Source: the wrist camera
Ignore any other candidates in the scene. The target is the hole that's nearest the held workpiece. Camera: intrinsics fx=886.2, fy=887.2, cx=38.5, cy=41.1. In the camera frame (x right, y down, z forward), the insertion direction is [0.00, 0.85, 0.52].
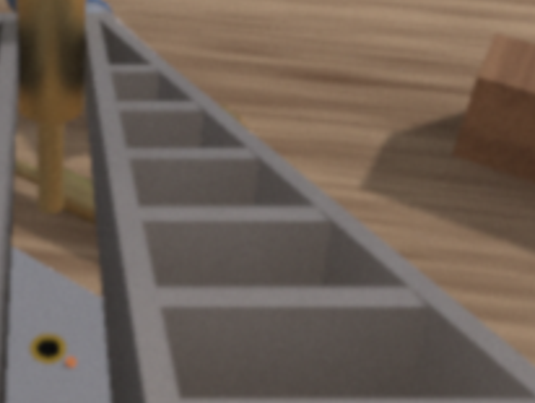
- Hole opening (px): (48, 348)
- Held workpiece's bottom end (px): (50, 209)
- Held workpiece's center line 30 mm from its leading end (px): (51, 32)
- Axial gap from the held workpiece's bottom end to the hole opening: 32.9 mm
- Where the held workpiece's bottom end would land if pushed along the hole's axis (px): (48, 351)
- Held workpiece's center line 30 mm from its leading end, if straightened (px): (52, 45)
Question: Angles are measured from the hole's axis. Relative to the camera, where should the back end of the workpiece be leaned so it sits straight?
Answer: Toward the camera
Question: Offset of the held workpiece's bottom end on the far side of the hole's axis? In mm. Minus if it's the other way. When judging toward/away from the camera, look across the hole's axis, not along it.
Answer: -0.6
